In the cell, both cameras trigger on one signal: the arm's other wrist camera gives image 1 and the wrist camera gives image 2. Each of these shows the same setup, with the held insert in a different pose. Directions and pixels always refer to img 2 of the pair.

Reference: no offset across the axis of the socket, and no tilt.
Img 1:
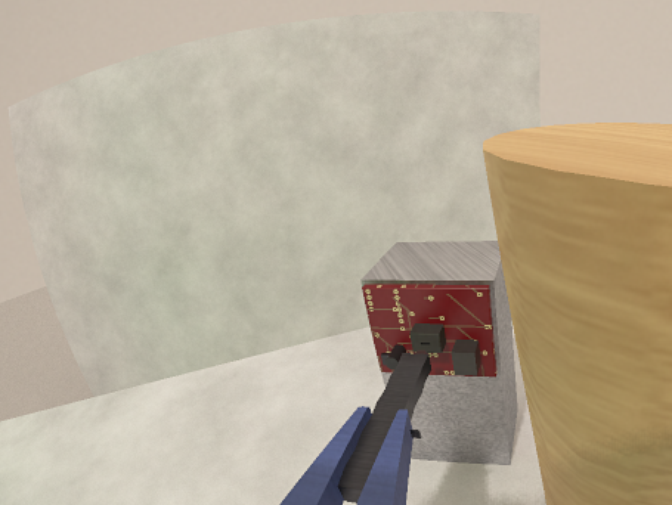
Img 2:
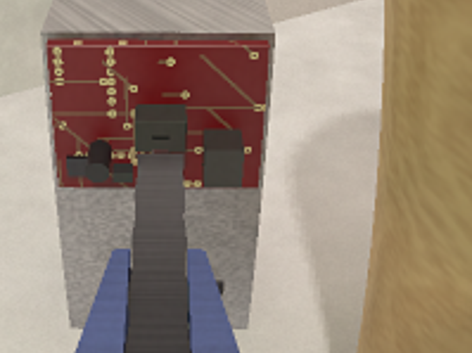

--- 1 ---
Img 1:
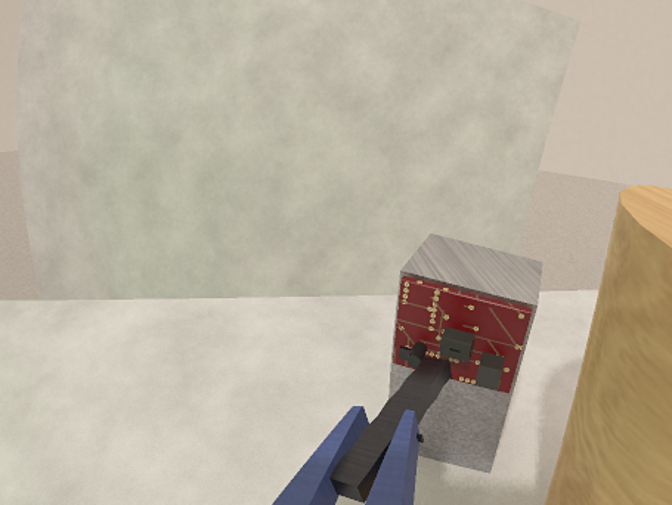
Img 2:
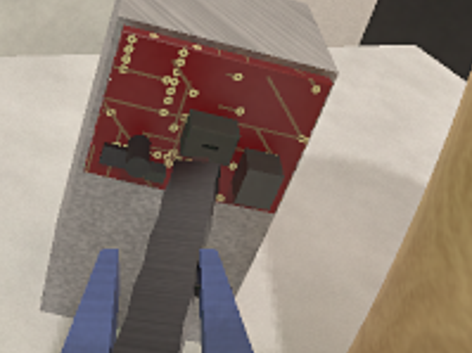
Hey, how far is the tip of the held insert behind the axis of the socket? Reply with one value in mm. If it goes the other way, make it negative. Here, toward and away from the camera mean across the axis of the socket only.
-0.9
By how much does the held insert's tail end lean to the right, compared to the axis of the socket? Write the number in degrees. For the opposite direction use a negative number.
-9.7
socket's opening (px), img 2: [210, 147]
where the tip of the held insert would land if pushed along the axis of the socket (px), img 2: [199, 144]

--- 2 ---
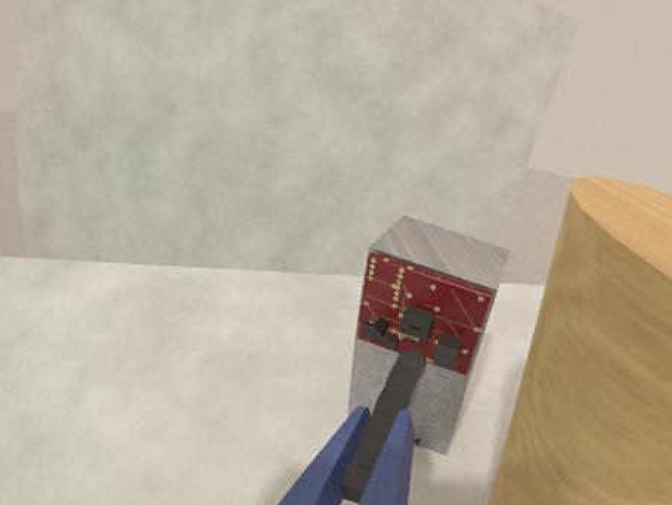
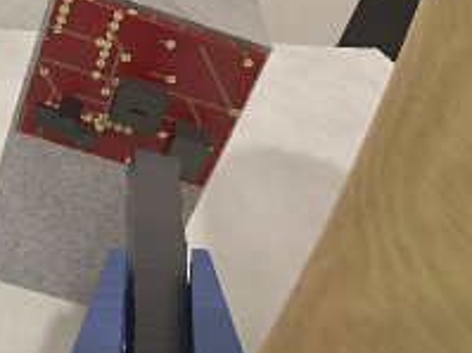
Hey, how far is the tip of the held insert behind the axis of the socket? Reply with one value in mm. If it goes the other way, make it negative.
3.0
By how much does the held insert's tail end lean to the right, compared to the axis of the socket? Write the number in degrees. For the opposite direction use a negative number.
2.0
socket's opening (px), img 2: [138, 112]
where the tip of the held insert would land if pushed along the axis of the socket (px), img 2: [153, 124]

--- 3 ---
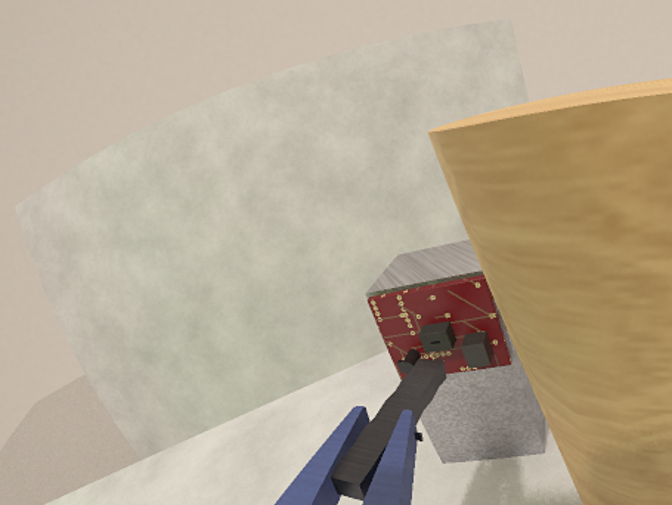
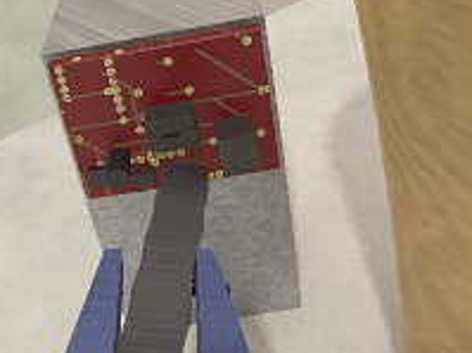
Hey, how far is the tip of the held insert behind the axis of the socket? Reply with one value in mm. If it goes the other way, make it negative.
1.0
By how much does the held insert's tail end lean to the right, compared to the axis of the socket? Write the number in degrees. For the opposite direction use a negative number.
-7.7
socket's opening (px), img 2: [171, 135]
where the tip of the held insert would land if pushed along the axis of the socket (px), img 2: [187, 138]

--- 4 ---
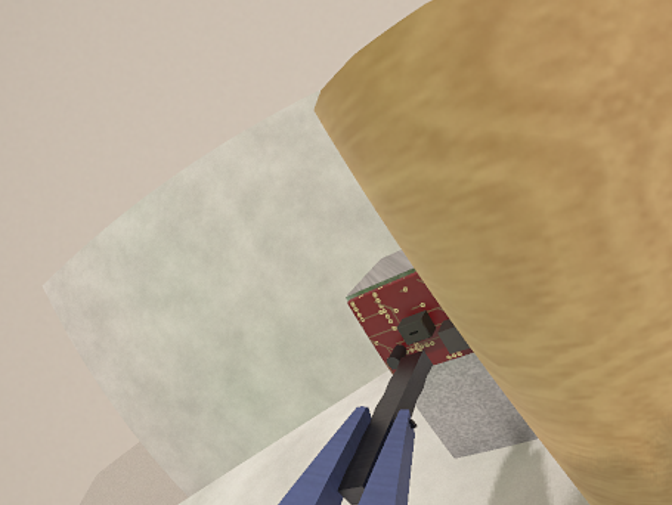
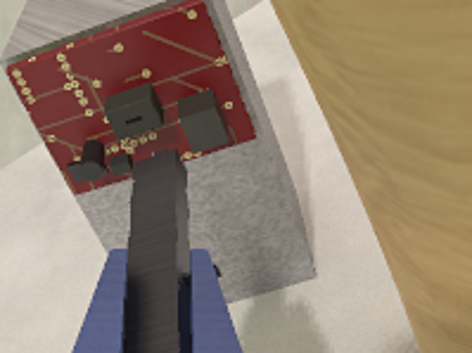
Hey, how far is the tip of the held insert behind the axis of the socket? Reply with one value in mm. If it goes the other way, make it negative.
0.7
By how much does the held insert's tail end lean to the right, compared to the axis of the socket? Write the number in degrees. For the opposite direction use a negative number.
0.0
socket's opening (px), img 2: [133, 120]
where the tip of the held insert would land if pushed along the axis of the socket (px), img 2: [160, 124]
